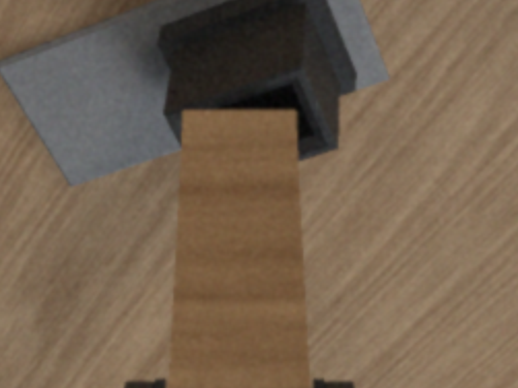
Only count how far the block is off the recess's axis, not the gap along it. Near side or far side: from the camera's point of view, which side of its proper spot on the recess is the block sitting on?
Near side

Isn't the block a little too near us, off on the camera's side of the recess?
Yes

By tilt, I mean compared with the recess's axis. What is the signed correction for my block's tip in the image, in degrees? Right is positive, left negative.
3°

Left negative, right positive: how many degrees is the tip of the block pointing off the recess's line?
-3°

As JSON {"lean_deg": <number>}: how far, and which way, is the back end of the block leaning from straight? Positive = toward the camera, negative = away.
{"lean_deg": 2}

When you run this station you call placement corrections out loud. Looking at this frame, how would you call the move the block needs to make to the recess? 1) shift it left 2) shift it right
2

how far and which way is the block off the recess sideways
1.7 mm left

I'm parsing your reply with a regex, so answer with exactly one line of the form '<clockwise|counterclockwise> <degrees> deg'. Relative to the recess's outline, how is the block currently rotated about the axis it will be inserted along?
clockwise 23 deg
